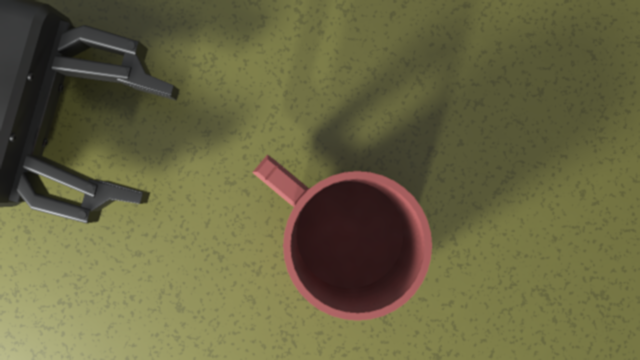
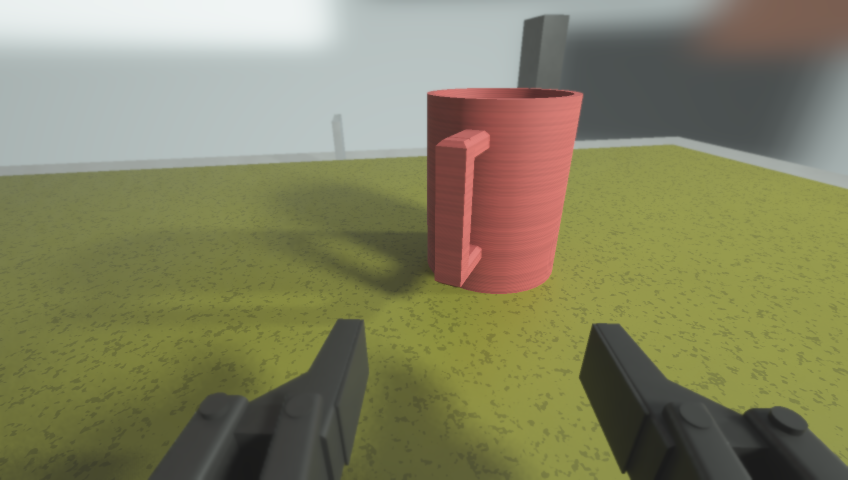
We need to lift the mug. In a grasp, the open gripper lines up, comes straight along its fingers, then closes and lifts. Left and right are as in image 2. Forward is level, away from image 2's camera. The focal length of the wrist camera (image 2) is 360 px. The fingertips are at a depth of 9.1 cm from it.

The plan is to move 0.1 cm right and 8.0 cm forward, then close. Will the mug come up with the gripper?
Yes

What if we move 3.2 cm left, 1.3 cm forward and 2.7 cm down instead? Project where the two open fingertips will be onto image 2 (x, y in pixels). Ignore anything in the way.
[280, 384] and [451, 388]

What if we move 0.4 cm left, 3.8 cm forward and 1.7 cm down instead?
[373, 309] and [523, 312]

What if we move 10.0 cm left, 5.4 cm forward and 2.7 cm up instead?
[102, 184] and [253, 185]

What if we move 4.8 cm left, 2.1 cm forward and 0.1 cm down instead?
[222, 301] and [399, 303]

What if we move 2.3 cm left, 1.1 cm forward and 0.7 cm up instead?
[287, 298] and [489, 302]

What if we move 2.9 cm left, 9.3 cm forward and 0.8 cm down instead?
[337, 226] and [447, 227]

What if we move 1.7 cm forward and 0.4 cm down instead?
[375, 317] and [559, 320]
